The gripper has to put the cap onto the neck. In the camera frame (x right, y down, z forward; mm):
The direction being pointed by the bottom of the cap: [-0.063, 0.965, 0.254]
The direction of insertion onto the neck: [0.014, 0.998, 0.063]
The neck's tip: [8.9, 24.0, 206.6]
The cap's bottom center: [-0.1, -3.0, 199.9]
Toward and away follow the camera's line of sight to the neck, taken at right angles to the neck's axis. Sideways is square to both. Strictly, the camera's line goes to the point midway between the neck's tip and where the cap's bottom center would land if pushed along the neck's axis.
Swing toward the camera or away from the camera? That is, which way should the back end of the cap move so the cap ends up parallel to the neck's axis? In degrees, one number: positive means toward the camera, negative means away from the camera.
-11.0
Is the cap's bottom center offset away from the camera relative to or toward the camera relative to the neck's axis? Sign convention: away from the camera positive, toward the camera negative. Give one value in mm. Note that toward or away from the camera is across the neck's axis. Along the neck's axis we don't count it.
-5
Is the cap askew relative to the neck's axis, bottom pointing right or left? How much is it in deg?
Left, 4.6 deg
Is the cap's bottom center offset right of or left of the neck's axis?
Left
